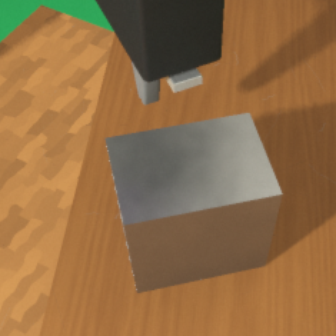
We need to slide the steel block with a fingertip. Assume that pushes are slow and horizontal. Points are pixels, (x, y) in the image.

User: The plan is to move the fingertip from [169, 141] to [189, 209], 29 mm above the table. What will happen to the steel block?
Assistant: It slides along with almost no turn.

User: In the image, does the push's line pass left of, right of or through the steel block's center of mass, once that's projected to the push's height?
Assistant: Through it

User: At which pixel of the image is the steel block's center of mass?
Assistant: [190, 206]

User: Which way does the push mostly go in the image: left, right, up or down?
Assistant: down
